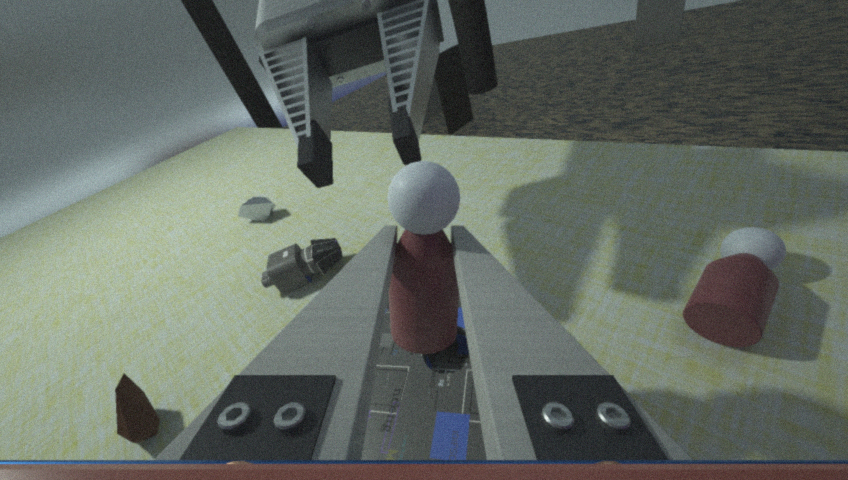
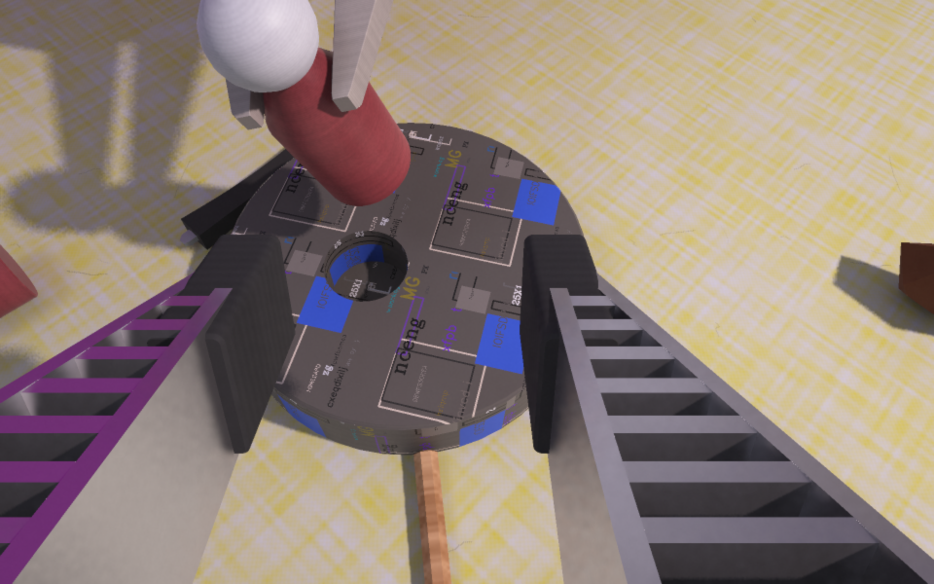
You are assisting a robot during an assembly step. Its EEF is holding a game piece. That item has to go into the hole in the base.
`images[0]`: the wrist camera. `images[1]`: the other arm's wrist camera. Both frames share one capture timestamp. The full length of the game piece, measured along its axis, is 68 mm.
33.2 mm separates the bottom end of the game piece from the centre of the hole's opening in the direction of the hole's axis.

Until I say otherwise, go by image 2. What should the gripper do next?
Tilt the game piece's rear end 18 degrees to the right and 8 degrees further from the camera, pivoting on its bottom. Shift the game piece 5.9 mm to the left and 11.6 mm nearer to the camera. Then push it straight in.
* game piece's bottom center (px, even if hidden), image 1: [423, 330]
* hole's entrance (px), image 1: [448, 347]
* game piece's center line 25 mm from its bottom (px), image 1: [423, 277]
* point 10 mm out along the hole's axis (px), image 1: [443, 336]
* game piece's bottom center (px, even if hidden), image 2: [367, 164]
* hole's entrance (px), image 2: [365, 265]
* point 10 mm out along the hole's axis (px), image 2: [362, 247]
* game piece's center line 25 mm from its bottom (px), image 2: [327, 115]
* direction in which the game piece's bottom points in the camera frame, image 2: [0.26, 0.31, 0.92]
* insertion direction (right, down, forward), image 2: [-0.02, 0.51, 0.86]
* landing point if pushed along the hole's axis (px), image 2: [378, 233]
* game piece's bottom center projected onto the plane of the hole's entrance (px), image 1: [443, 372]
